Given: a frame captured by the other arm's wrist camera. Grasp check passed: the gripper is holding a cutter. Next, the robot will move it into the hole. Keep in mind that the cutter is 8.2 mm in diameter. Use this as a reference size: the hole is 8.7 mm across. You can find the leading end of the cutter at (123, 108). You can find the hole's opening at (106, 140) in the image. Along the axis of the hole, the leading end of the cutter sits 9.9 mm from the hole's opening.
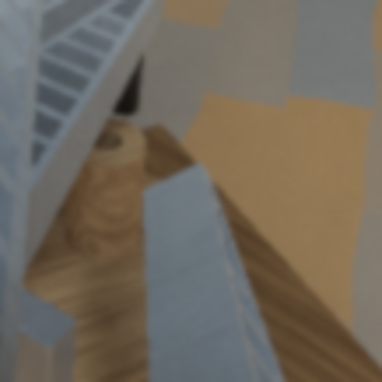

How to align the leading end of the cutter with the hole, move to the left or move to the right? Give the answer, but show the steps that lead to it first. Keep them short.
Bottom at (123, 108), hole at (106, 140)
Gap along the axis ≈ 9.9 mm
Pushed straight in, it lands at (121, 137)
Its miss has a component of 14.8 px to the right
Scale that way ≈ 3.68 px/mm
Offset = 14.8 / 3.68 = 4.0 mm
So: left
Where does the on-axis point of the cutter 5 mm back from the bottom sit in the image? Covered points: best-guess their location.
(124, 94)
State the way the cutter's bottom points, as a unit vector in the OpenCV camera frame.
[-0.04, 0.80, 0.59]
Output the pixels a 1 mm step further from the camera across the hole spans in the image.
2.3
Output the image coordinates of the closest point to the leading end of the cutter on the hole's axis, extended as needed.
(108, 111)
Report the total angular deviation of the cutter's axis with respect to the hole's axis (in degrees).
6°
